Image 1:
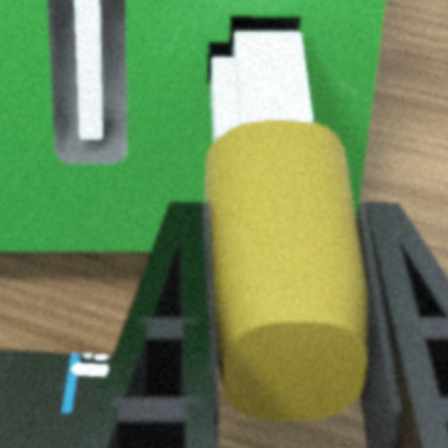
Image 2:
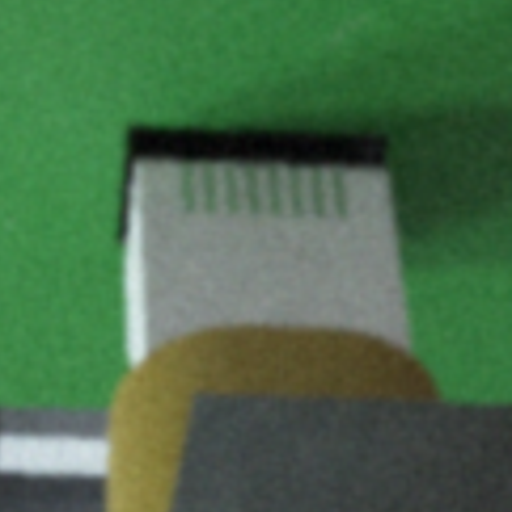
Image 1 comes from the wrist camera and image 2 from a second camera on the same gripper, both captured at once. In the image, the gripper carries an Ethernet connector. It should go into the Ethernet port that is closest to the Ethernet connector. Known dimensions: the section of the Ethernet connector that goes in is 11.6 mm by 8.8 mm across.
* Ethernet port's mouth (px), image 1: [262, 62]
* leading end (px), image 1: [264, 75]
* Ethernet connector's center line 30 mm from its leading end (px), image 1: [285, 285]
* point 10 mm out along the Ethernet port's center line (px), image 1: [268, 123]
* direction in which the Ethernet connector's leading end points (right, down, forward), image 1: [0.00, -0.63, 0.78]
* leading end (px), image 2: [254, 217]
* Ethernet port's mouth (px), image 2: [251, 190]
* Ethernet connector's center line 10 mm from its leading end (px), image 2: [266, 356]
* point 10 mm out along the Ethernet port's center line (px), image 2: [262, 326]
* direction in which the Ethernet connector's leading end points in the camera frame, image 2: [-0.01, -0.63, 0.78]
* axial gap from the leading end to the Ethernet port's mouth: 2 mm
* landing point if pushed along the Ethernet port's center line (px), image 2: [252, 189]
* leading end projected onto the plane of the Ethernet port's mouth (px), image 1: [263, 63]

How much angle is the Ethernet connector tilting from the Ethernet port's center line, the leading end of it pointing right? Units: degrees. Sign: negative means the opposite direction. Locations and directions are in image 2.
0

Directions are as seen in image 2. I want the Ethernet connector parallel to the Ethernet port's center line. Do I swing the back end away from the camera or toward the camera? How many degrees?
0°

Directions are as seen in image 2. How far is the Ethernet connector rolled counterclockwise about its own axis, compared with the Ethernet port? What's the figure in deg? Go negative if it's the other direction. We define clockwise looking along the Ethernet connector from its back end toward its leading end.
0
